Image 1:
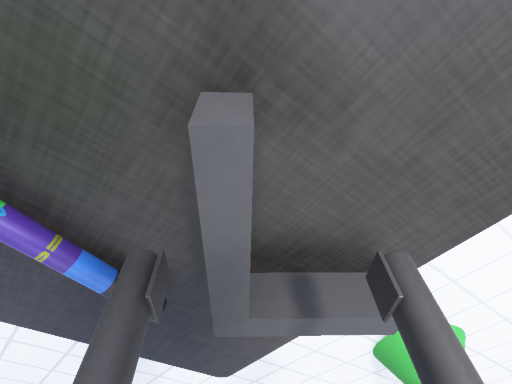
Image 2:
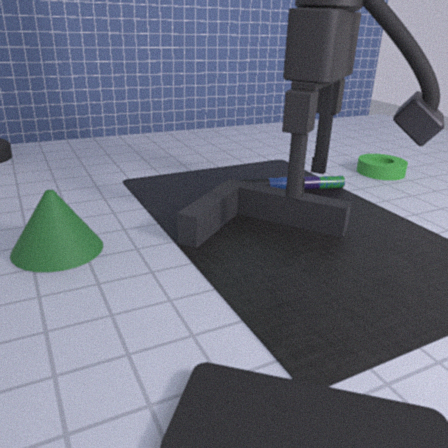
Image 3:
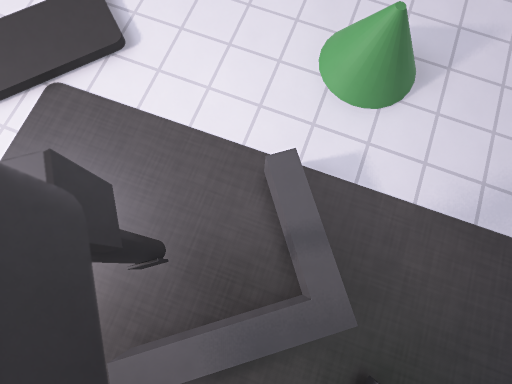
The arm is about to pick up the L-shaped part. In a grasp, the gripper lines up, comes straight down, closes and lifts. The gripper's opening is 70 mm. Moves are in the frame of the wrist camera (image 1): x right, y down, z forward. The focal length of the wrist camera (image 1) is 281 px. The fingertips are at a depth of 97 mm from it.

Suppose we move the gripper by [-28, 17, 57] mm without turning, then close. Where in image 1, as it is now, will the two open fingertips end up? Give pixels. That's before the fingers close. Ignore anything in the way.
[148, 267] and [277, 267]

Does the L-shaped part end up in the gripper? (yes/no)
yes

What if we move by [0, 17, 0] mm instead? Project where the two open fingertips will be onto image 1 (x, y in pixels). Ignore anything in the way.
[167, 313] and [370, 312]

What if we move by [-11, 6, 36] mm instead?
[168, 256] and [316, 257]

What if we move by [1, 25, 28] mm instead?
[188, 305] and [346, 305]

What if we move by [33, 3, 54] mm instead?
[262, 242] and [391, 243]
